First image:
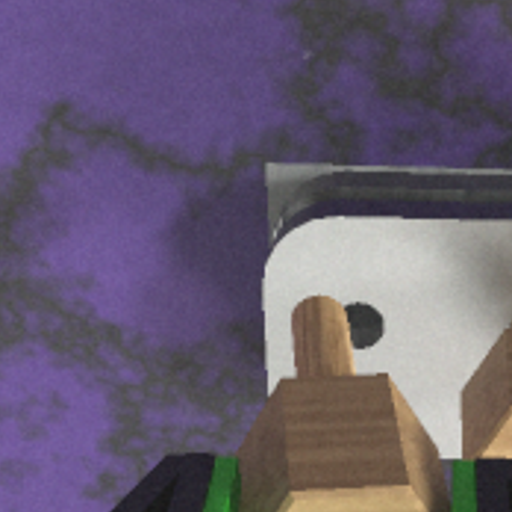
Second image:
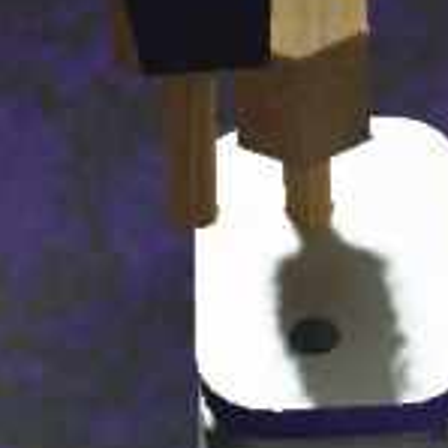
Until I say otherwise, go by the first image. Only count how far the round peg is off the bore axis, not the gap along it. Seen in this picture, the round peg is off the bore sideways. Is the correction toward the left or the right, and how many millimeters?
Toward the right, 4.6 mm

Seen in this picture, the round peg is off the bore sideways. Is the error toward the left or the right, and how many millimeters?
Toward the left, 4.6 mm

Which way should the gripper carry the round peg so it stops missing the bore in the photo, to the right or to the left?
It should carry it to the right.

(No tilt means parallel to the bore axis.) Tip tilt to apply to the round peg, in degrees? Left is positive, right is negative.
-8°

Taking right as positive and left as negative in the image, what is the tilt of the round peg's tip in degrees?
-8°

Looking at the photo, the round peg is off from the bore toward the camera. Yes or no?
Yes
